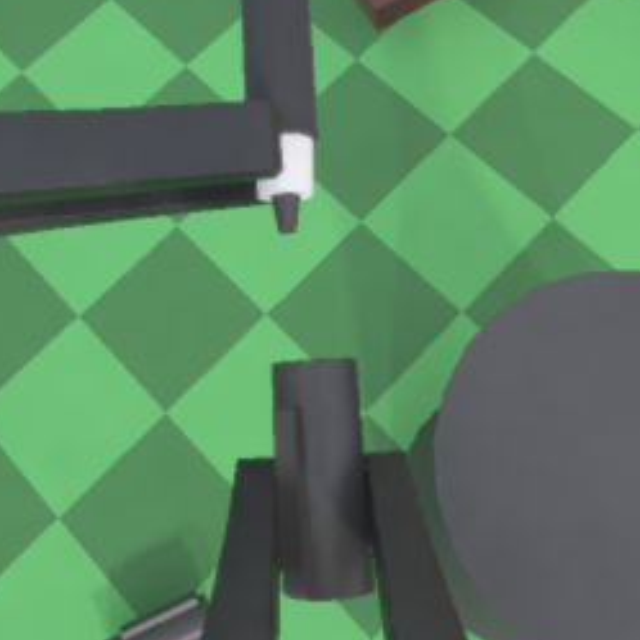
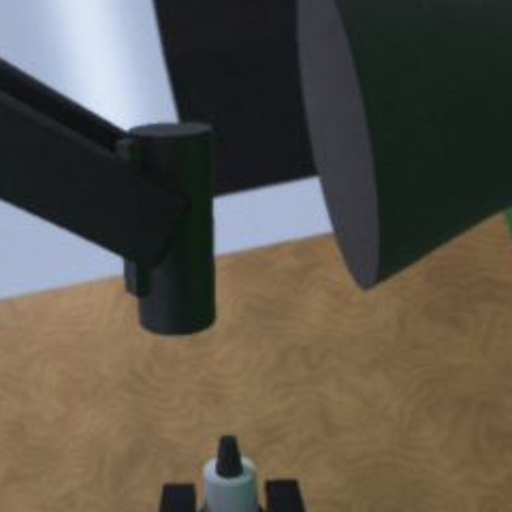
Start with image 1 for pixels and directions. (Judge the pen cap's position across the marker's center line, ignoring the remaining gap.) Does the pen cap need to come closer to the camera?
No.
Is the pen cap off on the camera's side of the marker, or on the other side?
the camera's side
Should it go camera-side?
No.
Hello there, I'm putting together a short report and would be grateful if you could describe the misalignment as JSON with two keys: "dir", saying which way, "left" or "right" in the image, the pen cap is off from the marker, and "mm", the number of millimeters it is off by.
{"dir": "right", "mm": 3.3}
